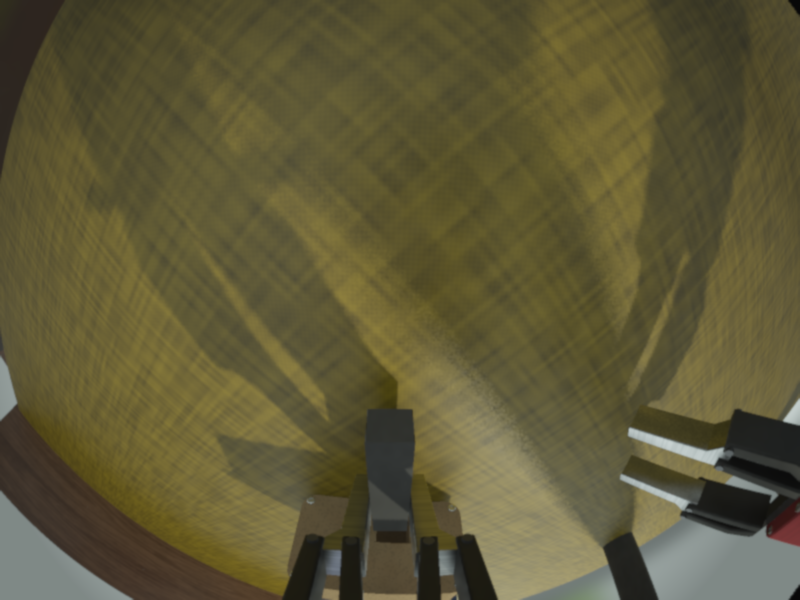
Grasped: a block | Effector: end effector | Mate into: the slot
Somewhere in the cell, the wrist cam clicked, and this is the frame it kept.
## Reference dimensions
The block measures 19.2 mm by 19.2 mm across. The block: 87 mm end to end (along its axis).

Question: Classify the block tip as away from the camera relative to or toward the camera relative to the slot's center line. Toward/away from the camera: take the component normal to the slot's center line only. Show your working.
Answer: Tip at [390, 517], slot at [393, 528]
Gap along the axis ≈ 10.8 mm
Pushed straight in, it lands at [389, 524]
Its miss has a component of 3.4 px away from the camera
Scale that way ≈ 1.36 px/mm
Offset = 3.4 / 1.36 = 2.5 mm
=> Away
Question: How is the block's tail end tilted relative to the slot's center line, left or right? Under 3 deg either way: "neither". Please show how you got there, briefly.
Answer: Tip at [390, 517]
50 mm back along its center line: [390, 474]
If it were straight, that would be at [394, 475]
The difference has a component of 4.2 px left
At about 2.09 px/mm, that's 4.2 / 2.09 = 2.0 mm
Its tail end leans asin(2.0 / 50) = 2° that way, so its tip points right
=> neither
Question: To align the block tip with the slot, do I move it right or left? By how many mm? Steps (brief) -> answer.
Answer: Tip at [390, 517], slot at [393, 528]
Gap along the axis ≈ 10.8 mm
Pushed straight in, it lands at [389, 524]
Its miss has a component of 4.3 px left
Scale that way ≈ 1.62 px/mm
Offset = 4.3 / 1.62 = 2.7 mm
=> 2.7 mm right
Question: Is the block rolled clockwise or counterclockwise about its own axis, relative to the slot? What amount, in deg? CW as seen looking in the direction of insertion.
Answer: 2 deg counterclockwise
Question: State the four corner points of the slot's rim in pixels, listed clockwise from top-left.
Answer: [377, 514], [409, 515], [409, 542], [375, 541]
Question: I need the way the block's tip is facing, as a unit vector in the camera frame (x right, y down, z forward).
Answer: [0.00, 0.91, 0.41]
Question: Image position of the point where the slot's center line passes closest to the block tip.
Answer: [394, 521]
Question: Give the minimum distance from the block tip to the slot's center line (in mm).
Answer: 3.7
